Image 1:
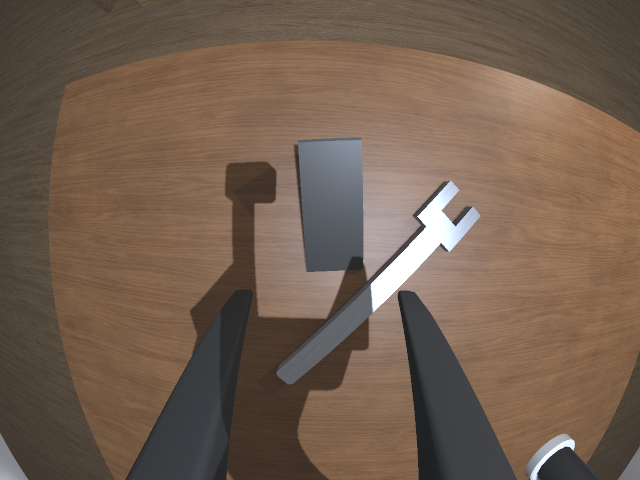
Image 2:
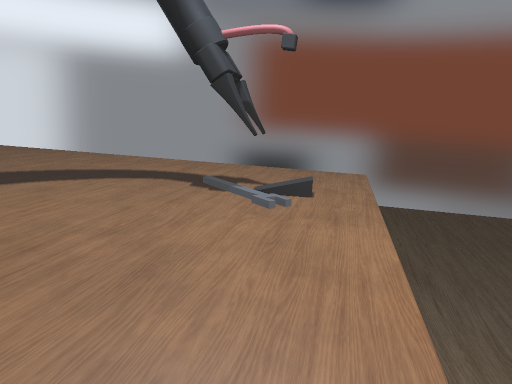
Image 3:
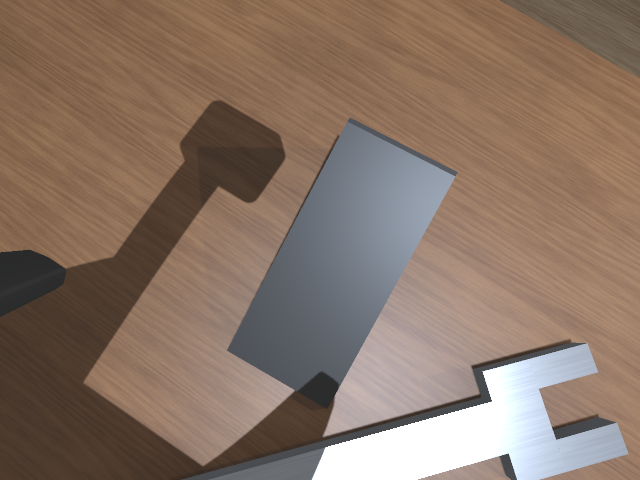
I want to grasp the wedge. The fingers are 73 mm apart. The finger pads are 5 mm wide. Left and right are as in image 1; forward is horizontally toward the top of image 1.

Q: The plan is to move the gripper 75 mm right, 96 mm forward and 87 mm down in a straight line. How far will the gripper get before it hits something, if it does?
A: About 123 mm
